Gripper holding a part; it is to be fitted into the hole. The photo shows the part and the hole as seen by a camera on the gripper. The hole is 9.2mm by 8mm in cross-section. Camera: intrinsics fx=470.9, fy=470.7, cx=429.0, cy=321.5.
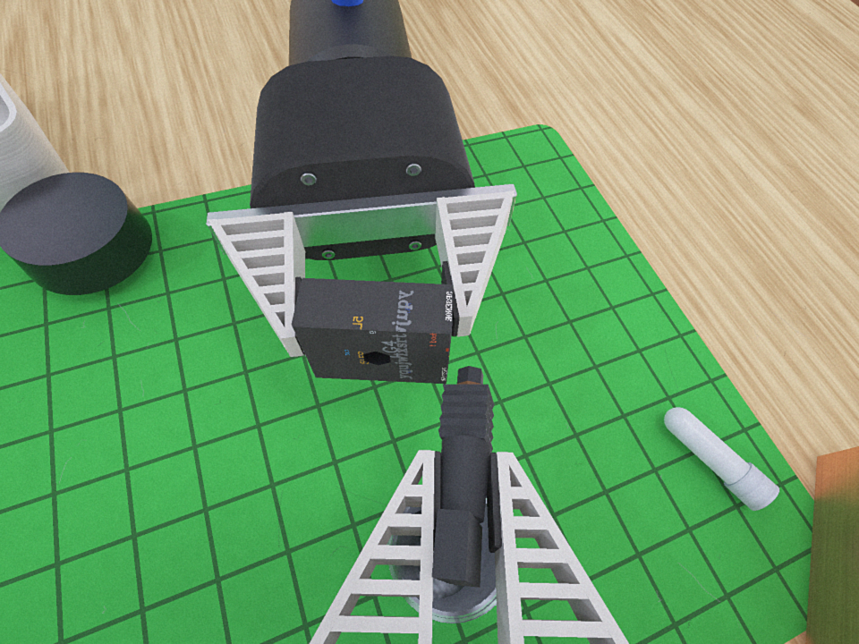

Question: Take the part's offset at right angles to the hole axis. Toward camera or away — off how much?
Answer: 1.9 mm toward the camera.

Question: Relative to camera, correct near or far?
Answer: Far

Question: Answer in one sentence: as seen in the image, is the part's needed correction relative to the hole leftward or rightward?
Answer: Its needed correction is leftward.

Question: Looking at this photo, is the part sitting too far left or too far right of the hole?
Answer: It's sitting too far right.

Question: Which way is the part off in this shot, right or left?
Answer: It's off to the right.

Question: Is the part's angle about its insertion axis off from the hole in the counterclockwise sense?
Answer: Yes.

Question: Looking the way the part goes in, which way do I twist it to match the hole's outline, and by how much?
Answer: Clockwise, 14°

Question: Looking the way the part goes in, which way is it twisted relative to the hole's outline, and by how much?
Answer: Counterclockwise, 14°

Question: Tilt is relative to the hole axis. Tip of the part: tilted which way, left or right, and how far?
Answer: 3° to the right

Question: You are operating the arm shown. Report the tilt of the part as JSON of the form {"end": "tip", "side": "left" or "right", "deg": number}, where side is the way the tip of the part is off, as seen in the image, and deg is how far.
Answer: {"end": "tip", "side": "right", "deg": 3}

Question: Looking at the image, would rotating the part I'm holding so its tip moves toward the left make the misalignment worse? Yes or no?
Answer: No
